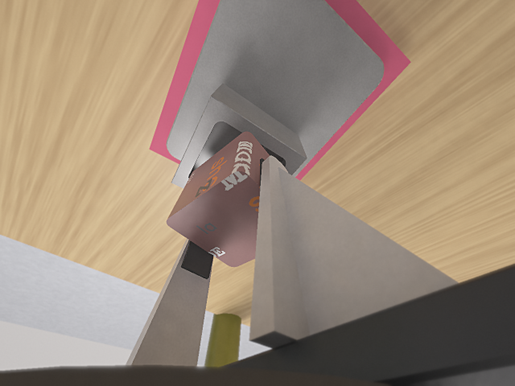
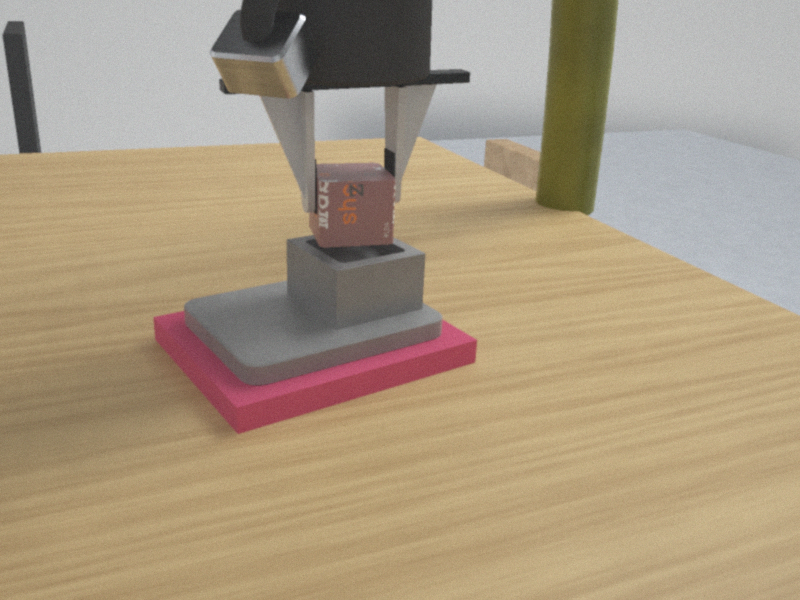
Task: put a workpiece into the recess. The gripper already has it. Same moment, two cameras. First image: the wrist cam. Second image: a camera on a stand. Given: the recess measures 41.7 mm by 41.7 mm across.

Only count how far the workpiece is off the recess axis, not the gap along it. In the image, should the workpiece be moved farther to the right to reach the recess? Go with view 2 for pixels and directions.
Yes
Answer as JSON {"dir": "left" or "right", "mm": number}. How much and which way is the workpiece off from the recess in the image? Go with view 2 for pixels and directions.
{"dir": "left", "mm": 2.9}
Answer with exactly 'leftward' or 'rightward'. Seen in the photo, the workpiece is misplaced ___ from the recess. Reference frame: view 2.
leftward
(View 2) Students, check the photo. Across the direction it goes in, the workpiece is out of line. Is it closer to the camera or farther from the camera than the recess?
Farther
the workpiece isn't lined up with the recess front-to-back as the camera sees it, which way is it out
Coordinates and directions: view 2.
back, away from the camera
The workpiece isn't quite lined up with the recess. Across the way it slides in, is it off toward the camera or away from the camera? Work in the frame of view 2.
away
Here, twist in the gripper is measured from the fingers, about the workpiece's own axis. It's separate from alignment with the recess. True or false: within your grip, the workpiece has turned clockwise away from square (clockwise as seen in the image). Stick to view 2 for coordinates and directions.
True
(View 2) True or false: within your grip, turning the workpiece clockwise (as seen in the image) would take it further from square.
True
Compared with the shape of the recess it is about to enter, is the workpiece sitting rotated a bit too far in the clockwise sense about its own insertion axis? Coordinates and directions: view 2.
Yes
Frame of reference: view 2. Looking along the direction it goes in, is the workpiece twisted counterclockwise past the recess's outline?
No.
